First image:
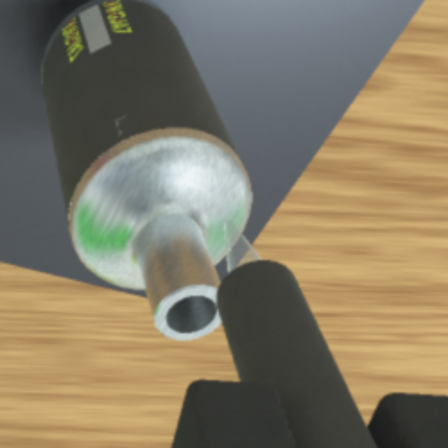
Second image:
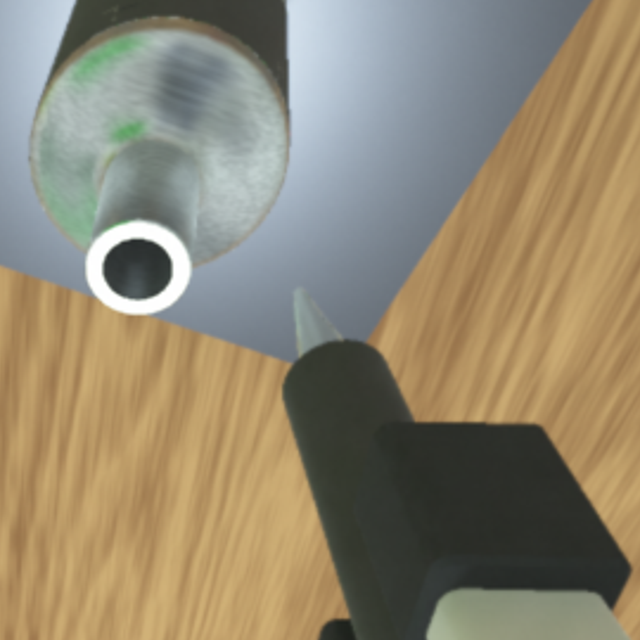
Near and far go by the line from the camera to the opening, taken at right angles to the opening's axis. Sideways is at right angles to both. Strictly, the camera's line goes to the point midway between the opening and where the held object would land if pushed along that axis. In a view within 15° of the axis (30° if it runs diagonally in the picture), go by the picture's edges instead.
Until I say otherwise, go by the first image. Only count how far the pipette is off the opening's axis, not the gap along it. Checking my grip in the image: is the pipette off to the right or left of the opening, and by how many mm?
Right, 11.9 mm
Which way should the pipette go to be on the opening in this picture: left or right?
left
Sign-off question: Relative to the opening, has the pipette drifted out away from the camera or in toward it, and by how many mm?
In toward the camera, 18.4 mm
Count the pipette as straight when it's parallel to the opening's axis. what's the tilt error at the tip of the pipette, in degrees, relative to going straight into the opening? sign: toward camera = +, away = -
-9.9°
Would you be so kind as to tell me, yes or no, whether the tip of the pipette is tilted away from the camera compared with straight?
Yes
